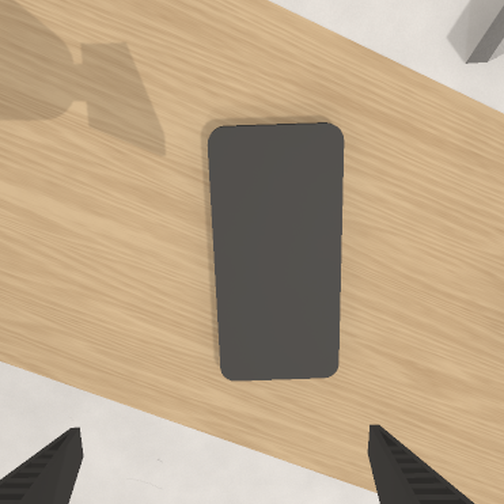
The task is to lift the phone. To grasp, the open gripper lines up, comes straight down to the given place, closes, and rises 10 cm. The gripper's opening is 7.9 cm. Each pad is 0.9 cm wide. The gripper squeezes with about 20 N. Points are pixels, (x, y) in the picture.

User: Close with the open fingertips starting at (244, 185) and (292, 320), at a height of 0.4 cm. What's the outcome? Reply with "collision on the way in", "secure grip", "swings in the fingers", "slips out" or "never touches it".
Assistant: collision on the way in
